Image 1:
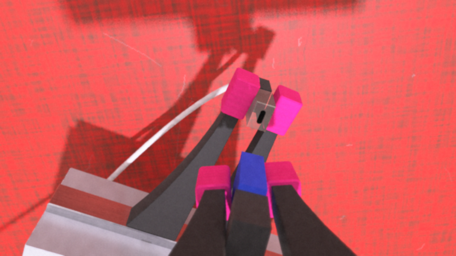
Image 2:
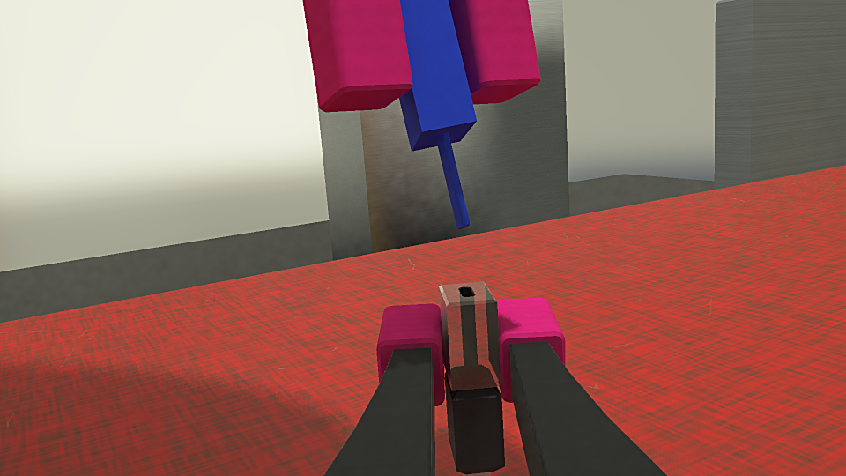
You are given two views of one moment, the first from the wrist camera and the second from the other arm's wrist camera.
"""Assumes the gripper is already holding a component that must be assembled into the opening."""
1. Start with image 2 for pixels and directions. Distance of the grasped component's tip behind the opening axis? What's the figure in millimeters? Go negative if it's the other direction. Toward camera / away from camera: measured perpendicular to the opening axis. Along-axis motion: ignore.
-12.2

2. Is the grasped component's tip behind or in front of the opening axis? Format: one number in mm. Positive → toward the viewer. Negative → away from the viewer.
12.2
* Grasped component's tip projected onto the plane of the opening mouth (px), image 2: [468, 315]
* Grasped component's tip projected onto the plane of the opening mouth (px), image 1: [246, 142]

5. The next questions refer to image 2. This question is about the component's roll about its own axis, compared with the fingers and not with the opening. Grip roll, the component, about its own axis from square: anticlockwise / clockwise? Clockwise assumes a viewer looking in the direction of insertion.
Clockwise
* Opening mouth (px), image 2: [466, 291]
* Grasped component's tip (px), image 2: [463, 227]
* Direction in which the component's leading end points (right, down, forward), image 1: [0.05, -0.20, 0.98]
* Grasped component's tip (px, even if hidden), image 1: [248, 160]
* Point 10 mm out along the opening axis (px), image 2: [463, 228]
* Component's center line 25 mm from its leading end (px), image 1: [248, 183]
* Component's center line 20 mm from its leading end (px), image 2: [430, 84]

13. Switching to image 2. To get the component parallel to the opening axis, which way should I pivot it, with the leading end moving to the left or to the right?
Left

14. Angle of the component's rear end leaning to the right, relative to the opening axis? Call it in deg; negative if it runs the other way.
-10
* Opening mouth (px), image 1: [261, 117]
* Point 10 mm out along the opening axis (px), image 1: [263, 130]

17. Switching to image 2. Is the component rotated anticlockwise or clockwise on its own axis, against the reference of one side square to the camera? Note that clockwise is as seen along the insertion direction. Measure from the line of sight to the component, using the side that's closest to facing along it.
Anticlockwise

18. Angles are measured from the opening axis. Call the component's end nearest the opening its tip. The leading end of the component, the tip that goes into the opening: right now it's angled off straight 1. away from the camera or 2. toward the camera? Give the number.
2

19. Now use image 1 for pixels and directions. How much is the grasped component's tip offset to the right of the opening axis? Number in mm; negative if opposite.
-6.6
